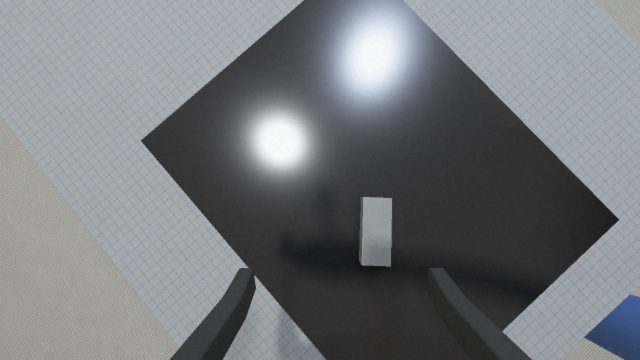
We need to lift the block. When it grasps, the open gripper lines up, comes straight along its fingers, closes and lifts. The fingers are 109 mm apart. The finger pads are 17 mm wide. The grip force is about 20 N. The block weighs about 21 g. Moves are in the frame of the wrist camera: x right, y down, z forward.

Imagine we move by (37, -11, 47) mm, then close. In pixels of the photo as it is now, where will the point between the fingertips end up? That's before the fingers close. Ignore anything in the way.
(380, 242)

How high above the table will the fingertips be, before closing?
27 mm

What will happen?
The fingers miss it, and close on air.

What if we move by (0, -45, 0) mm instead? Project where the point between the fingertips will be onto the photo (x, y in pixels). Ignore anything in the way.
(340, 207)

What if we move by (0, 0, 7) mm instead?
(339, 275)
